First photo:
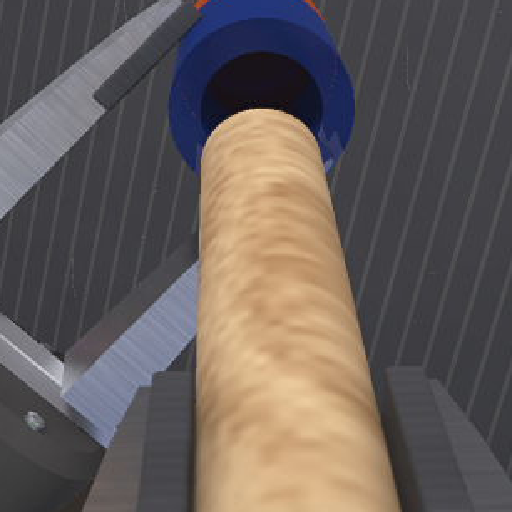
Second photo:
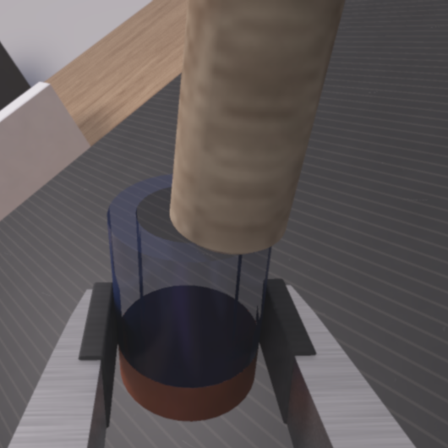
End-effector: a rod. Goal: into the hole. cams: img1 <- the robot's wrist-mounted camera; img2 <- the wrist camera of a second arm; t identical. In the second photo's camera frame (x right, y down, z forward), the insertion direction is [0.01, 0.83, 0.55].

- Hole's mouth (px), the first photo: (261, 112)
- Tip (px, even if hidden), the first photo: (260, 161)
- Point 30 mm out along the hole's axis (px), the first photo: (268, 160)
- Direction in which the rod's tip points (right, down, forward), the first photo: [-0.04, -0.51, 0.86]
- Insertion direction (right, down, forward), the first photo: [-0.04, -0.43, 0.90]
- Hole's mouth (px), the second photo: (190, 211)
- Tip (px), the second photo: (226, 223)
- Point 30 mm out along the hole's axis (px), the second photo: (193, 80)
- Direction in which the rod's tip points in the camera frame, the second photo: [-0.06, 0.80, 0.60]
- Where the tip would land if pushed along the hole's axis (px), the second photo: (226, 227)
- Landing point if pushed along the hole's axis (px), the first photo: (260, 159)
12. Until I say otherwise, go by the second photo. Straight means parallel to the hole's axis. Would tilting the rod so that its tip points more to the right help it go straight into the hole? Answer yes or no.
yes
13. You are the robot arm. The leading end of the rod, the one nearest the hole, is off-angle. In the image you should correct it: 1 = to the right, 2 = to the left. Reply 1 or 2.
1
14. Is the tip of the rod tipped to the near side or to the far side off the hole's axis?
Far side
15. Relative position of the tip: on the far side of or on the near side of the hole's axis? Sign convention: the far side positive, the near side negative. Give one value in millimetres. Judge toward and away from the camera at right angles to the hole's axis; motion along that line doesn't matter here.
-6.2
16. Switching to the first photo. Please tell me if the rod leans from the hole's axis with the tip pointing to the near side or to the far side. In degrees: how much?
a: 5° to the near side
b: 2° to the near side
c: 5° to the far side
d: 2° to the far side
a
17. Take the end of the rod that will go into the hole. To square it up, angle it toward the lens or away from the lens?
Away from the lens
